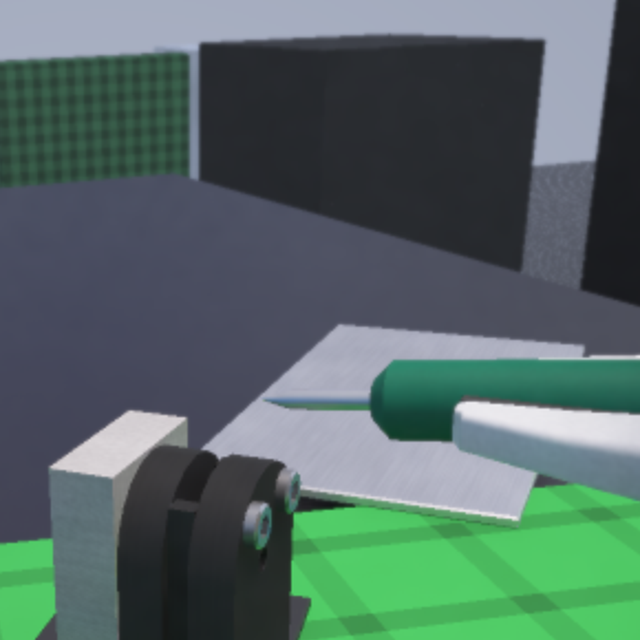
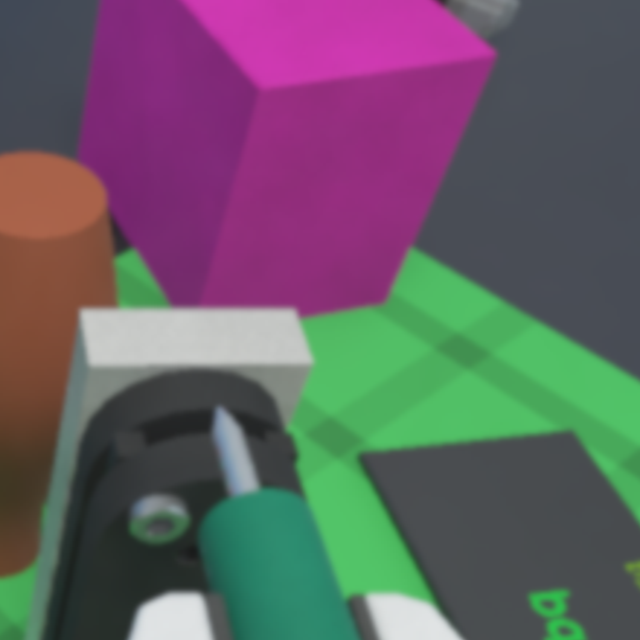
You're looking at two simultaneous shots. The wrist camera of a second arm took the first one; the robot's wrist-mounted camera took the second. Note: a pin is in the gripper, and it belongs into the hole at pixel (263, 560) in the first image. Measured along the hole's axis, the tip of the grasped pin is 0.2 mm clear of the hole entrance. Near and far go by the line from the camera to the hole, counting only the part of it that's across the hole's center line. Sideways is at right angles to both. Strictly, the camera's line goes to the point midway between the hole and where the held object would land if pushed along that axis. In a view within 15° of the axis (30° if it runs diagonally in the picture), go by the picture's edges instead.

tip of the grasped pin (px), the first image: (262, 399)
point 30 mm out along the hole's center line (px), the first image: (508, 603)
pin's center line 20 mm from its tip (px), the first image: (433, 400)
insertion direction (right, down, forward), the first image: [-0.90, -0.14, 0.41]
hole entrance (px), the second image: (192, 555)
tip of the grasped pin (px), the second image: (219, 408)
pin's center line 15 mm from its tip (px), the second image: (254, 525)
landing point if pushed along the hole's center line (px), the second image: (218, 407)
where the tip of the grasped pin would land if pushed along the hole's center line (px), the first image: (261, 398)

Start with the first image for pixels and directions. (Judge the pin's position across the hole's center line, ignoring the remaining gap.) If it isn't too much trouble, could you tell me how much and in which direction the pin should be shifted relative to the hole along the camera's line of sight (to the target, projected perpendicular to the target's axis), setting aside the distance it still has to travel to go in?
10.8 mm away from the camera

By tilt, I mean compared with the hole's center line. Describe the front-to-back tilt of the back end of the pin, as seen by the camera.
Leaning toward the camera

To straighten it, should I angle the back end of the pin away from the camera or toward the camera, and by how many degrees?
Away from the camera, 4 degrees

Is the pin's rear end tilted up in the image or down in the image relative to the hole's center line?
up

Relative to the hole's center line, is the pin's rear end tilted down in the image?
no

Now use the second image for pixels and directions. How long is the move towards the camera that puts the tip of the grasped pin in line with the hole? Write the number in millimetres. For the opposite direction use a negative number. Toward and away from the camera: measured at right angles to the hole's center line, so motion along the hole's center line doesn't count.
-21.6

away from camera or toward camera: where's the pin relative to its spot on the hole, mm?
toward camera, 21.6 mm

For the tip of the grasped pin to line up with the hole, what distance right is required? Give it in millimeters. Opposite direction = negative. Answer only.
-5.6

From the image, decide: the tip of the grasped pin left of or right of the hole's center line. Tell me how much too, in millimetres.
5.6 mm right
